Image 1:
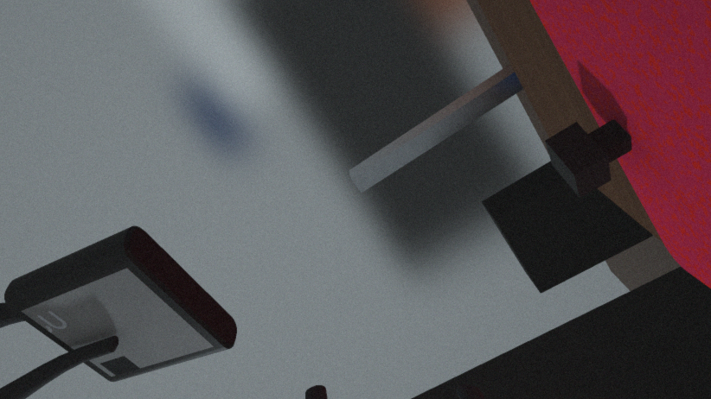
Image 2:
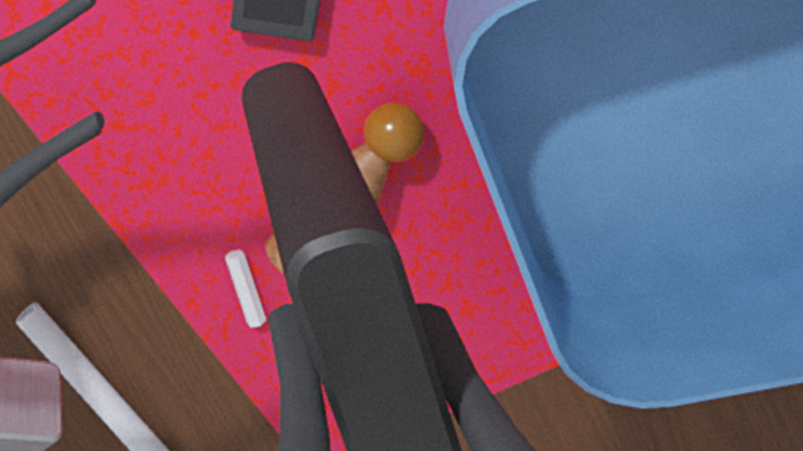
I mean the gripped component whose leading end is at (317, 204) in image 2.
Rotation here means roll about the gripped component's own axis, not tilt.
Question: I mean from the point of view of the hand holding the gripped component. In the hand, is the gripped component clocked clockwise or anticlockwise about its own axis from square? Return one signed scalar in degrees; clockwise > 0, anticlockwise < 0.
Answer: -19
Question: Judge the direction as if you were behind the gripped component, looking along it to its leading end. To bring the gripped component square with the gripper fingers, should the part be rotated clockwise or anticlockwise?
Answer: clockwise
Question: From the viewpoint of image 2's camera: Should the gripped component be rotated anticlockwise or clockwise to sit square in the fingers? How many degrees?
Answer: 19° clockwise
